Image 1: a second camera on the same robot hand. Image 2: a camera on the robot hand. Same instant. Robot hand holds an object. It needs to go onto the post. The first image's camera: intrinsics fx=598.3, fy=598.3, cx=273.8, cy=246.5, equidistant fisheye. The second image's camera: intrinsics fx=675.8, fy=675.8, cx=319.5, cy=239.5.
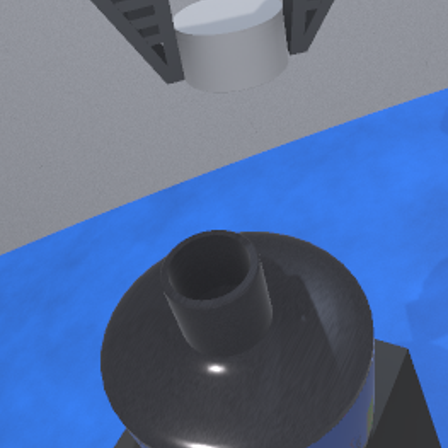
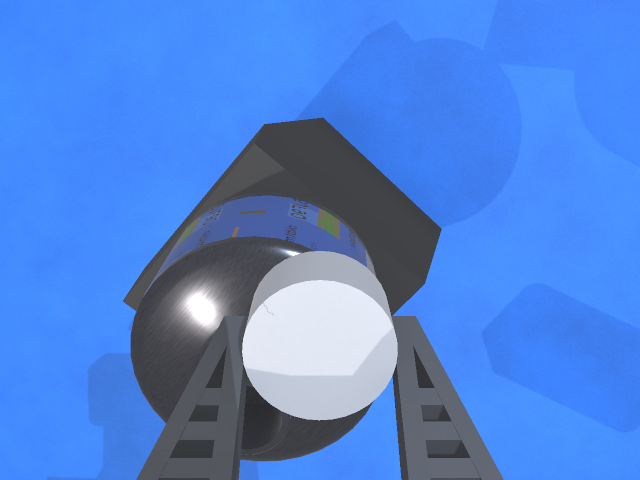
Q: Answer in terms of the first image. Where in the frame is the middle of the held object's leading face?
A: (236, 67)
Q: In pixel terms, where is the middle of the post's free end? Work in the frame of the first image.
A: (208, 266)
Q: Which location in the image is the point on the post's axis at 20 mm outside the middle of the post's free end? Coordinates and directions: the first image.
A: (186, 199)
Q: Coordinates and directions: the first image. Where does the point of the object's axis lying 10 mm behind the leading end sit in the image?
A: (229, 30)
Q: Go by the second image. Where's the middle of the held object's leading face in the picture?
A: (319, 315)
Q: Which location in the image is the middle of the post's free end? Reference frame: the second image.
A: (243, 418)
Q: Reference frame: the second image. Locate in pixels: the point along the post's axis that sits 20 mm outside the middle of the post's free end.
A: (231, 475)
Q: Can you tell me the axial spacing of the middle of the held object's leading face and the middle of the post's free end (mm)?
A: 22 mm
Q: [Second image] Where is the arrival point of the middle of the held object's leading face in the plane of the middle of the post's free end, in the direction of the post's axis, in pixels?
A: (323, 267)
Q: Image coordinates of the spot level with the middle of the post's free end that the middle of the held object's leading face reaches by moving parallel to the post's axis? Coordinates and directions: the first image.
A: (250, 138)
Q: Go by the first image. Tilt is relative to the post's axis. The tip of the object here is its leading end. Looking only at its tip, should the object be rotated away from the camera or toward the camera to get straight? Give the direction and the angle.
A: Away from the camera, 4°
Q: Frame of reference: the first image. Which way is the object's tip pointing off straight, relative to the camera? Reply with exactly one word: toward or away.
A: toward
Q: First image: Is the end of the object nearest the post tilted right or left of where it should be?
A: left
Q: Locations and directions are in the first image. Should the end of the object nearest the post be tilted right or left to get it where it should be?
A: right
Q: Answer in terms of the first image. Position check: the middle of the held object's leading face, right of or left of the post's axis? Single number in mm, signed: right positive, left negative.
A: 17
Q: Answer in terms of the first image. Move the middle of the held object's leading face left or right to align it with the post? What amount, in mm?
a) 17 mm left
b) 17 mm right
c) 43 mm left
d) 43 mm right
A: a
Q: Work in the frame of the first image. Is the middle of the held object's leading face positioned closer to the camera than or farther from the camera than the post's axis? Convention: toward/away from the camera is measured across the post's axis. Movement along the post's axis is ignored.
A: Farther
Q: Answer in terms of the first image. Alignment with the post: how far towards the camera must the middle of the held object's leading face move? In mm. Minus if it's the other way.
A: 41
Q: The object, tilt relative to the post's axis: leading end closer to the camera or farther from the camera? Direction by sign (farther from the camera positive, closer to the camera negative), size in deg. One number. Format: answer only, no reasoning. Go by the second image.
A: 4
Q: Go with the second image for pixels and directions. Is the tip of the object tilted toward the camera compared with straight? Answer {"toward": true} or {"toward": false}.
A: {"toward": false}
